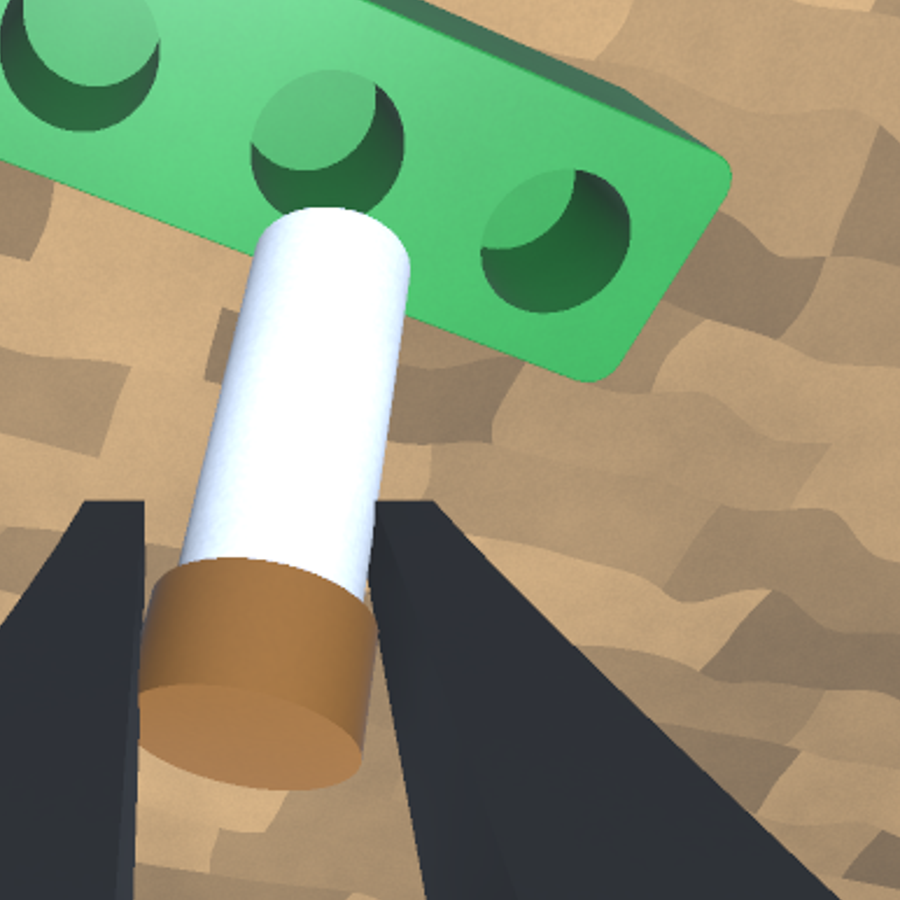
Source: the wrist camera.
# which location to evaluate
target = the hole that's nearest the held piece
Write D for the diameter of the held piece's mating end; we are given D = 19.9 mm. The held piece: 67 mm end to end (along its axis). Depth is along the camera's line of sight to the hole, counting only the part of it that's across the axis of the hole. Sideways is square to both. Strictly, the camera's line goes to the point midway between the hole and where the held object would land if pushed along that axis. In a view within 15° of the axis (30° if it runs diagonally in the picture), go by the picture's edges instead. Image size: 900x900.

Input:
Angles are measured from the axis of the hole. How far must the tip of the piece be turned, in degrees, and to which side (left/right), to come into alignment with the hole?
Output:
20 degrees, left

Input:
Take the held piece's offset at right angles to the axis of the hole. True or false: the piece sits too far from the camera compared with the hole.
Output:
True

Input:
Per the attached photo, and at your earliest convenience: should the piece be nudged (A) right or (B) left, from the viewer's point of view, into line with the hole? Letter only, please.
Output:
A

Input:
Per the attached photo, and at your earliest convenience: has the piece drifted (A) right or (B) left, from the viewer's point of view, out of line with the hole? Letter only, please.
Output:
B

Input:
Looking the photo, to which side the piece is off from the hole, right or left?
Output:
Left

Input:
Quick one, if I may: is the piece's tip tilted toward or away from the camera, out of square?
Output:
Toward

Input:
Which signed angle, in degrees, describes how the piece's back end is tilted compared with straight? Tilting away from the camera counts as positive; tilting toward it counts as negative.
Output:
+19°
